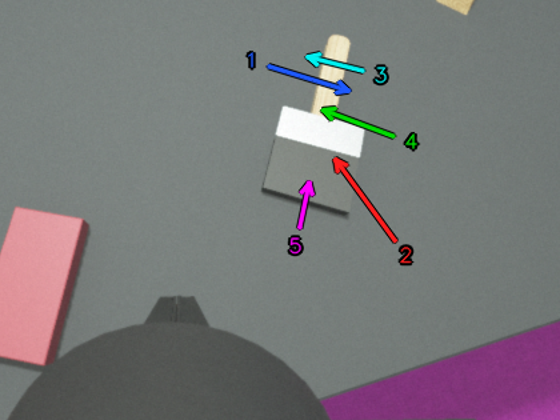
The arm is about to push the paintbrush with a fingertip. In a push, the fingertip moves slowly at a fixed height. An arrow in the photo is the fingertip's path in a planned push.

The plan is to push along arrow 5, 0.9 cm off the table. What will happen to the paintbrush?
It slides along with almost no turn.
